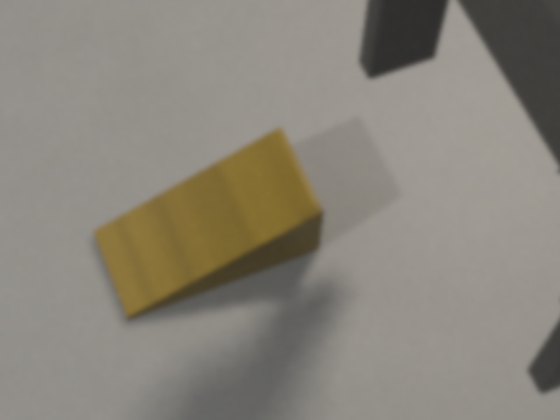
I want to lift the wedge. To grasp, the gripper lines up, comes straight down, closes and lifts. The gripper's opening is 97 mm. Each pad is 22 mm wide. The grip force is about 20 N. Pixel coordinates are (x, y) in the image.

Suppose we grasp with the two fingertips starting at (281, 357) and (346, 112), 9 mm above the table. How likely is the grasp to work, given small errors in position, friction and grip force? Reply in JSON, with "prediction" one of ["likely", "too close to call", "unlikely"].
{"prediction": "unlikely"}
